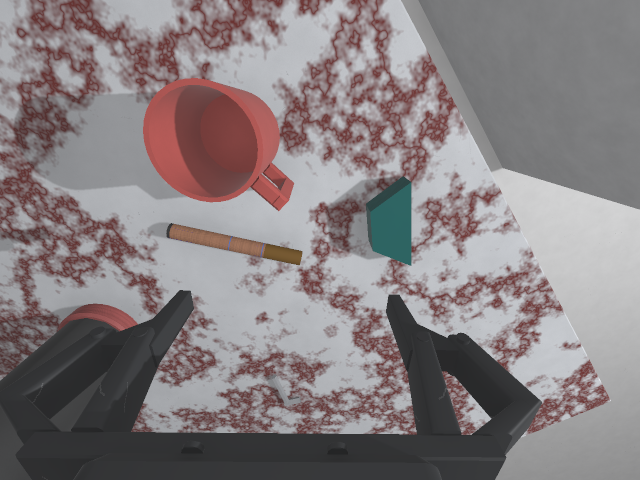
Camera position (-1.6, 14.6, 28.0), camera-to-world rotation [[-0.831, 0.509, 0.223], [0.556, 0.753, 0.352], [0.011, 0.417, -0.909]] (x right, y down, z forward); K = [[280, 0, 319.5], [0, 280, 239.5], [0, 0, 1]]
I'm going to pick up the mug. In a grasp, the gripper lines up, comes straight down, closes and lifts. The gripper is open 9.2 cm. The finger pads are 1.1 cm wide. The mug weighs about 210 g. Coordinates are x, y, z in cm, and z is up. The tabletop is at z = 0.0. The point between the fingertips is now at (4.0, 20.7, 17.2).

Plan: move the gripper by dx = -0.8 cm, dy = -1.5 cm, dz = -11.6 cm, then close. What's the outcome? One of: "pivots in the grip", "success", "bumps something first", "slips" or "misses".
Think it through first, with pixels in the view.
Open fingertips: (243, 197) and (355, 200)
Their height above the table: 5.6 cm
Way in: a finger hits the mug at (219, 201).
Answer: bumps something first

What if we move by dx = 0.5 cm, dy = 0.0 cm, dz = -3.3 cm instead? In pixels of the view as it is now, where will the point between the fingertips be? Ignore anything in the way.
(288, 270)

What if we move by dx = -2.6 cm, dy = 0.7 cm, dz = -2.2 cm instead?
(341, 262)

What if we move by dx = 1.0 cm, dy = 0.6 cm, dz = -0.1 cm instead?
(281, 317)

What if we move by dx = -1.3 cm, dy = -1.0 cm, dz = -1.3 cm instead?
(301, 260)
